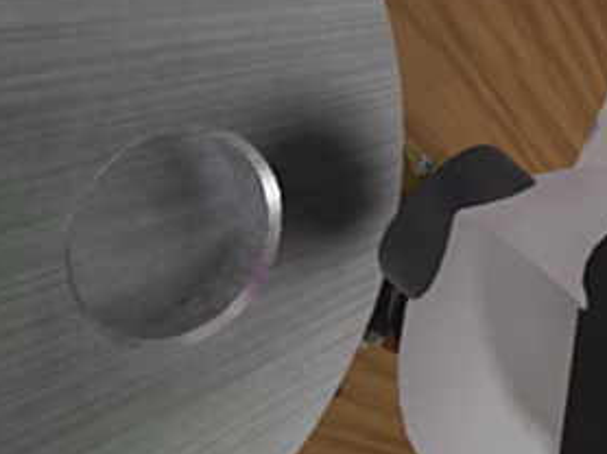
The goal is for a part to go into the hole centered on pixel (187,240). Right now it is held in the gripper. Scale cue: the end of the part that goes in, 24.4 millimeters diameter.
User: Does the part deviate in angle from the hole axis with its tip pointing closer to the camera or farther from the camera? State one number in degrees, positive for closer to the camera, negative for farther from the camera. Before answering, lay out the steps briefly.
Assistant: If it were straight, the part would be seen about 55° from end-on
It's seen about 71° from end-on
Its tail end leans 71 - 55 = 16° farther from the camera, so its tip points closer to the camera
So: 16

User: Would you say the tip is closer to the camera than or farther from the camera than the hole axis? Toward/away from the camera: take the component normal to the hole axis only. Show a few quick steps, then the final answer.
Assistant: Tip at (438, 208), hole at (187, 240)
Gap along the axis ≈ 10.3 mm
Pushed straight in, it lands at (382, 188)
Its miss has a component of 160.3 px farther from the camera
Scale that way ≈ 5.69 px/mm
Offset = 160.3 / 5.69 = 28.2 mm
So: Farther

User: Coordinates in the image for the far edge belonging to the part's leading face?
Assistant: (465, 215)

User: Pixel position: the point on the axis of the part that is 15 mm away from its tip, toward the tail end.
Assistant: (515, 277)

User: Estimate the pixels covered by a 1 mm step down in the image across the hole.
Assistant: 8.8

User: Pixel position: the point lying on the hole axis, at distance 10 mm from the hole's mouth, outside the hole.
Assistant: (250, 266)

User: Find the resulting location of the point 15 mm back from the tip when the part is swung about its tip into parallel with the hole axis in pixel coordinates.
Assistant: (527, 238)
